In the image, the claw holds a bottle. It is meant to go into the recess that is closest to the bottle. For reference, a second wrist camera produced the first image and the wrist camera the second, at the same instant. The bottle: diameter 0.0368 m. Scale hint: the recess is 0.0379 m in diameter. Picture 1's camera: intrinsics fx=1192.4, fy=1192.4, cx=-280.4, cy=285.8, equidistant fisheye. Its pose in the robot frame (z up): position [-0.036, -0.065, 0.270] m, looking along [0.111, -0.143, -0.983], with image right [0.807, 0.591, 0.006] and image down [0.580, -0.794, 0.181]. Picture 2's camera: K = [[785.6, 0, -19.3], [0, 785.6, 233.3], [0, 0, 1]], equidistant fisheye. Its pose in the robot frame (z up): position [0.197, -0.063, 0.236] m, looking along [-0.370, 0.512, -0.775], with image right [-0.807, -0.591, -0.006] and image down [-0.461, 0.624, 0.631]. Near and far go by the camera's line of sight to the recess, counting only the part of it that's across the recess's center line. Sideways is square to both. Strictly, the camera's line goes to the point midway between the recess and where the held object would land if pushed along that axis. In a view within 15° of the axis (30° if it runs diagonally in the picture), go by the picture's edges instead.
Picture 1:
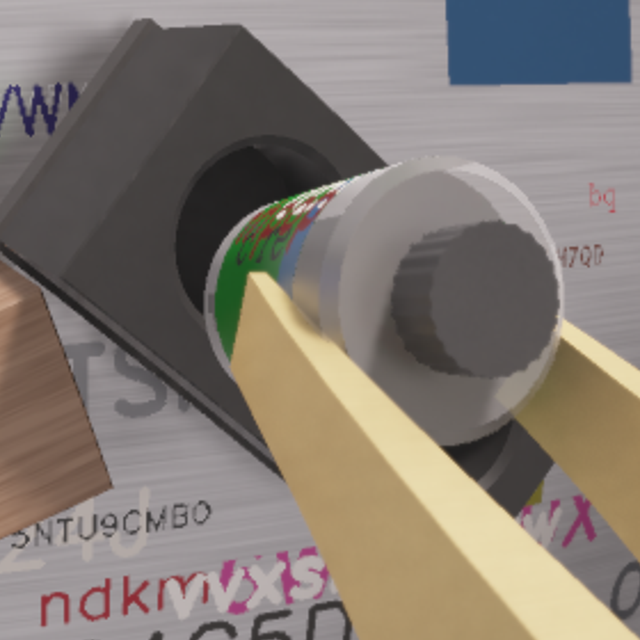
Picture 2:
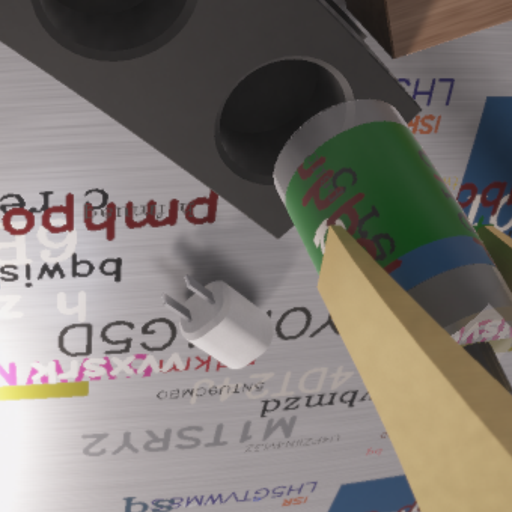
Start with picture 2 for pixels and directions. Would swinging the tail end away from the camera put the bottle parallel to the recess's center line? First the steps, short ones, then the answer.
Leading end at (336, 148)
30 mm back along its center line: (390, 242)
If it were straight, that would be at (381, 224)
The difference has a component of 23.2 px away from the camera
At about 3.01 px/mm, that's 23.2 / 3.01 = 7.7 mm
Its tail end leans asin(7.7 / 30) = 15° that way, so its leading end points towards the camera
So: No
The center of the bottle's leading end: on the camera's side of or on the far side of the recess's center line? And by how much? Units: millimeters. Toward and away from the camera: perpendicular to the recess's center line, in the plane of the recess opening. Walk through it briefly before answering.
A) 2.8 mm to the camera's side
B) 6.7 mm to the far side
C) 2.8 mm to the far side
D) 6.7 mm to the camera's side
Picture 2: leading end at (336, 148), recess at (286, 123)
Picture 1: leading end at (299, 304), recess at (266, 243)
Let g be the gap along the axis, d the offset away from picture 2's camera, and s the offset to the right in picture 2
s ≈ 8.1 mm
In picture 2 it looks 11.7 mm out along the axis: 0.6 g + 0.8 d - 0.02 s = 11.7
In picture 1 it looks 9.0 mm out along the axis: 0.47 g - 0.73 d - 0.5 s = 9.0
Solving: g = 23.5 mm, d = -2.8 mm
So: A
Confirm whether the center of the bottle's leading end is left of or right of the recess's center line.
Right
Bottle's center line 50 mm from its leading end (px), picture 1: (412, 301)
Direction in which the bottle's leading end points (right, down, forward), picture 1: [0.16, 0.02, 0.99]
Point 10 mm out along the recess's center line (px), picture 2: (297, 143)
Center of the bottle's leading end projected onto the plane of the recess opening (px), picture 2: (306, 101)
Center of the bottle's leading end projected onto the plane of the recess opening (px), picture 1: (244, 280)
